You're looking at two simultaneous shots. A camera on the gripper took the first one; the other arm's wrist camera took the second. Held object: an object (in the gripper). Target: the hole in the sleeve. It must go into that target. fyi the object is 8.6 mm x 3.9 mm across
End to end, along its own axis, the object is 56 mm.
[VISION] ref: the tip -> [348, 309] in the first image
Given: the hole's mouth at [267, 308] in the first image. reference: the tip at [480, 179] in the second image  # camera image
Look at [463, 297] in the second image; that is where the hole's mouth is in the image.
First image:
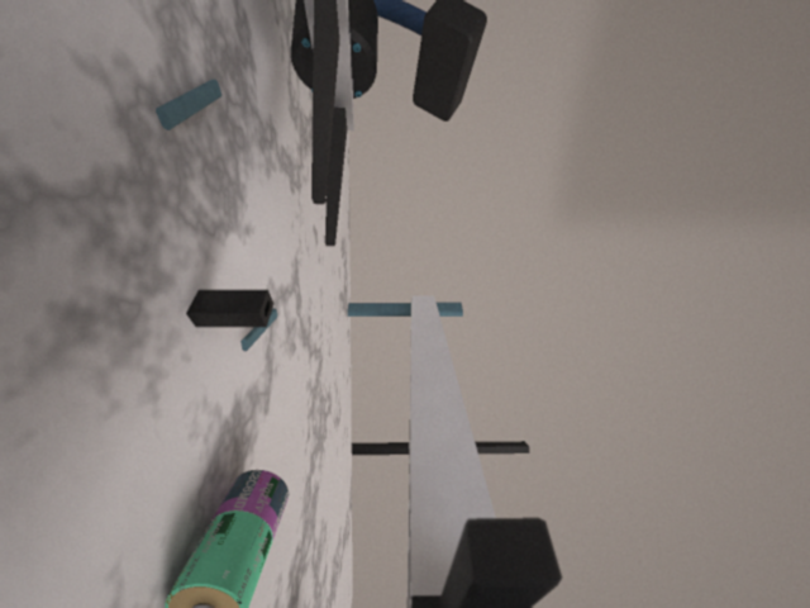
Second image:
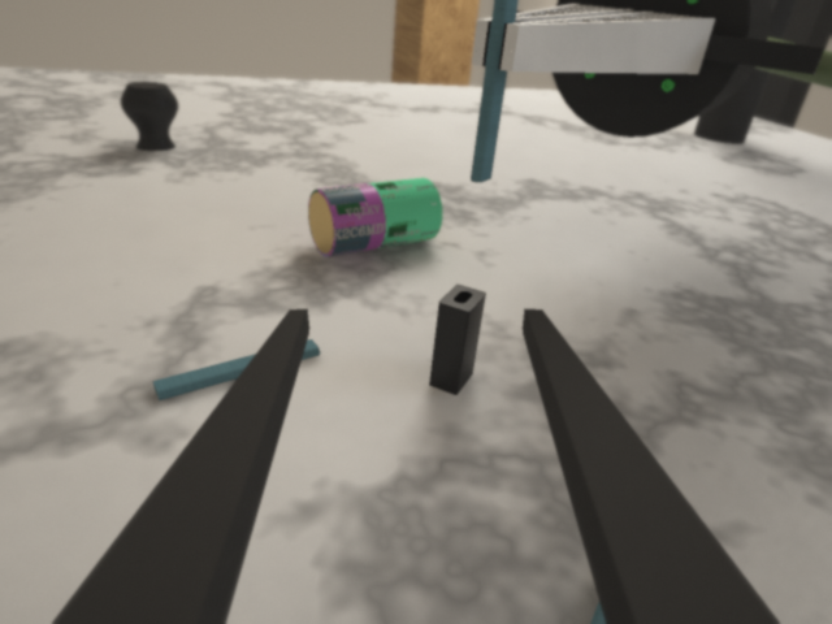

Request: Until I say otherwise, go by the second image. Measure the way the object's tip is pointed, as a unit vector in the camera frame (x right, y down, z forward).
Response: [-0.08, 0.86, 0.50]

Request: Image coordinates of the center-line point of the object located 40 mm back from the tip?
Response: [502, 29]

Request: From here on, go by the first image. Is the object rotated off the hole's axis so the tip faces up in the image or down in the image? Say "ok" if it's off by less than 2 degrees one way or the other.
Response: ok

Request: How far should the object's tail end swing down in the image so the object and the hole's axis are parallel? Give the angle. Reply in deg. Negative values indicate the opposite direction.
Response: 0

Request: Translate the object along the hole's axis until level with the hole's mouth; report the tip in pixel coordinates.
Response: [266, 309]

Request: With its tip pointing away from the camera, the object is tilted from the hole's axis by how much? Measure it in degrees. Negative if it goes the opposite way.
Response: 0

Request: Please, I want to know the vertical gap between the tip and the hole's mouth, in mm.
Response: 39.6 mm

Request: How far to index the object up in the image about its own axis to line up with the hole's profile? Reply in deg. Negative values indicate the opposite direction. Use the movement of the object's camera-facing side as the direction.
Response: -9

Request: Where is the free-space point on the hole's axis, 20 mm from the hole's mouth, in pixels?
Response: [308, 308]

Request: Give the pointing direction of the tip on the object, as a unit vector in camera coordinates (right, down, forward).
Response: [-1.00, 0.00, -0.02]

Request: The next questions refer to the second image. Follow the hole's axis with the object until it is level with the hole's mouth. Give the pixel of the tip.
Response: [464, 295]
